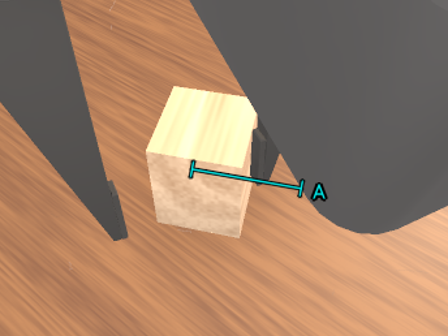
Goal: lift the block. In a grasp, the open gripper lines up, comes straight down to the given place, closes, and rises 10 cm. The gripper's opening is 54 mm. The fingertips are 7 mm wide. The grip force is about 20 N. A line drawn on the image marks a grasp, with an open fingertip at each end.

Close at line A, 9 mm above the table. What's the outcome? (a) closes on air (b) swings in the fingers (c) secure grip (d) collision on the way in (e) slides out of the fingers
d
